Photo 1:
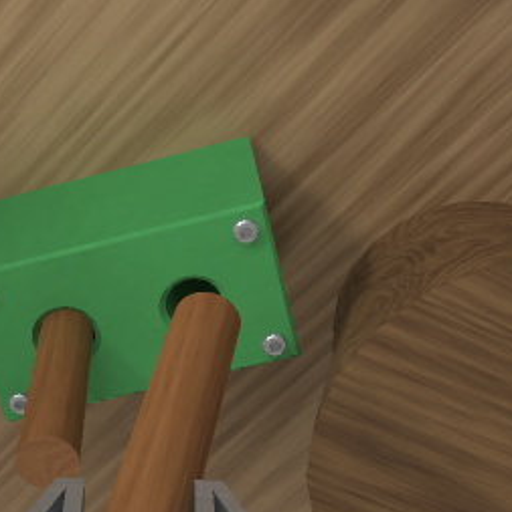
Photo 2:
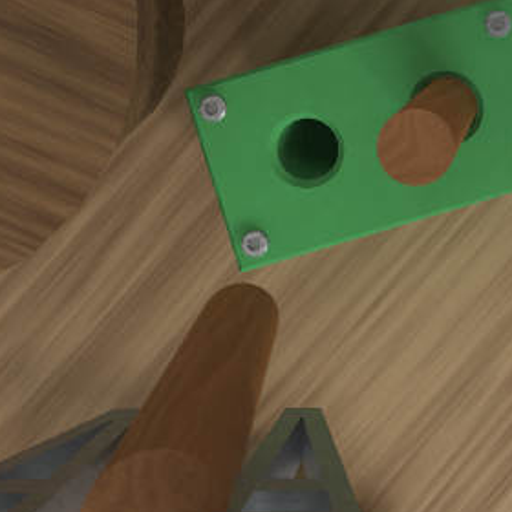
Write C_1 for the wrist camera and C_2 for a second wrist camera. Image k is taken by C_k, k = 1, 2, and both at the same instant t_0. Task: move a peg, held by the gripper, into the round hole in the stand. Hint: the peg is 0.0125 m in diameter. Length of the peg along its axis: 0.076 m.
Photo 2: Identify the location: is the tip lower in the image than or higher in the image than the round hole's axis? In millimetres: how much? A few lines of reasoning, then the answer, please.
Tip at (240, 321), round hole at (306, 150)
Gap along the axis ≈ 45.5 mm
Pushed straight in, it lands at (306, 247)
Its miss has a component of 97.4 px down in the image
Scale that way ≈ 4.7 px/mm
Offset = 97.4 / 4.7 = 20.7 mm
Answer: Lower, 20.7 mm
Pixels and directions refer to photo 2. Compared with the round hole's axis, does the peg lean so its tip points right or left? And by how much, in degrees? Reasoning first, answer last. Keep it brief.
Tip at (240, 321)
50 mm back along its center line: (196, 422)
If it were straight, that would be at (105, 471)
The difference has a component of 87.2 px right
At about 8.79 px/mm, that's 87.2 / 8.79 = 9.9 mm
Its back end leans asin(9.9 / 50) = 11° that way, so its tip points left
Answer: Left, 11°
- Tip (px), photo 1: (207, 320)
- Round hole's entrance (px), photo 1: (194, 306)
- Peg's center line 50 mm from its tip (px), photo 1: (151, 507)
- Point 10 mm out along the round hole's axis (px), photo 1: (195, 327)
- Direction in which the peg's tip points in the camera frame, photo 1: [0.20, -0.53, 0.82]
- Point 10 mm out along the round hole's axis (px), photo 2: (294, 158)
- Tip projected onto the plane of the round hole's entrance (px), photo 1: (198, 224)
